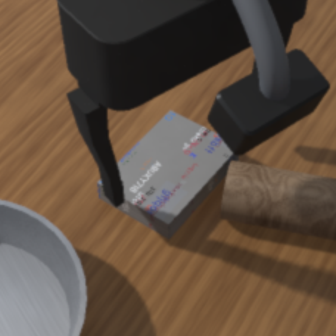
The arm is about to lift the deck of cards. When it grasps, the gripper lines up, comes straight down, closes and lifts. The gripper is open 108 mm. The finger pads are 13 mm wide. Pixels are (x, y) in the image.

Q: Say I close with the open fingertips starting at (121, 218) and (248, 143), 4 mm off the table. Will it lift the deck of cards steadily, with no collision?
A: Yes
